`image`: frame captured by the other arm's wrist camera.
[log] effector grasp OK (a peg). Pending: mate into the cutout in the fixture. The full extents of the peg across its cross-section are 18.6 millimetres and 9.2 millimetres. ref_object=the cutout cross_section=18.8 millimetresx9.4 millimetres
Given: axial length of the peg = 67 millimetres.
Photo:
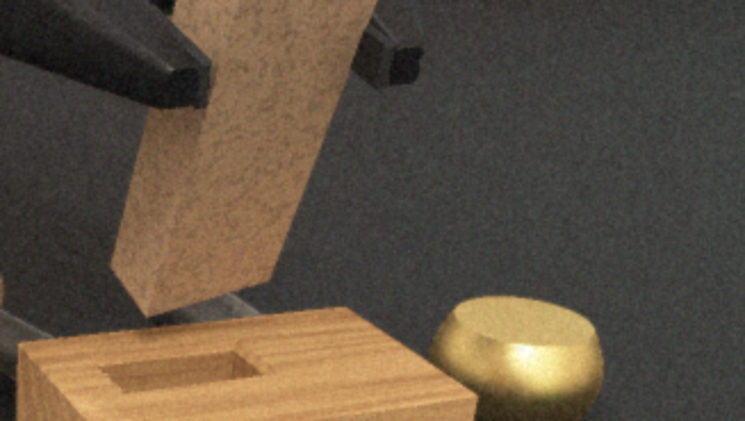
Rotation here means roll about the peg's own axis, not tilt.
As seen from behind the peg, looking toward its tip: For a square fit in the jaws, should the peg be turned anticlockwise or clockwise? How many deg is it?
clockwise, 10 degrees

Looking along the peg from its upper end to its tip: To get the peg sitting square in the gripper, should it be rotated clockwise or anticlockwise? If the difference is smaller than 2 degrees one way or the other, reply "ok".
clockwise
